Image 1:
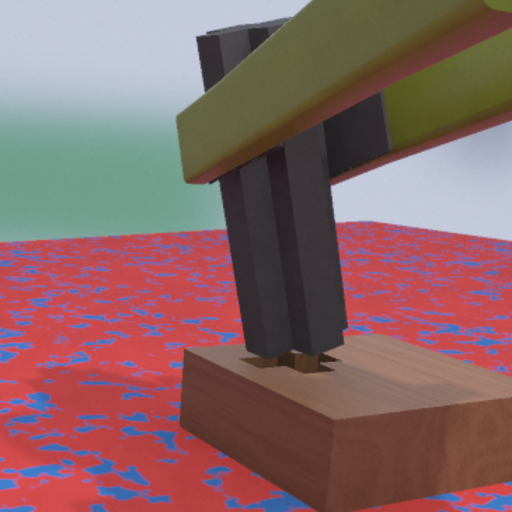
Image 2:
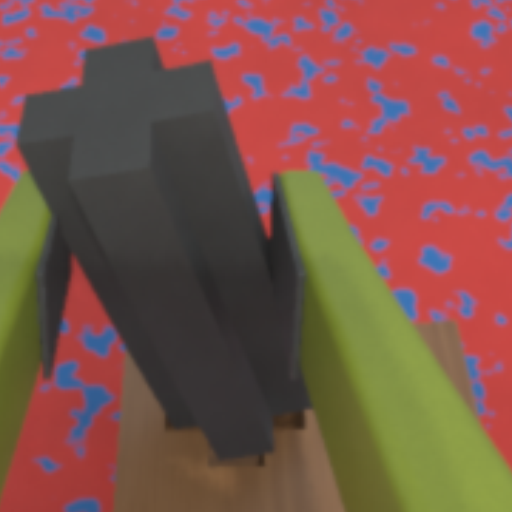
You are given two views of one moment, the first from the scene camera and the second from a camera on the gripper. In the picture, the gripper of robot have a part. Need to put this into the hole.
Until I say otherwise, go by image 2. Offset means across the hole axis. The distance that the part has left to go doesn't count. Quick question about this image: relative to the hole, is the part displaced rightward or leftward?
It's displaced rightward.
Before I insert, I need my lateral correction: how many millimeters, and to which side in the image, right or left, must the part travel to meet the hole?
1.5 mm, left
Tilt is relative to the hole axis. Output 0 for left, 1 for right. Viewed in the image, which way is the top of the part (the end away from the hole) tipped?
0
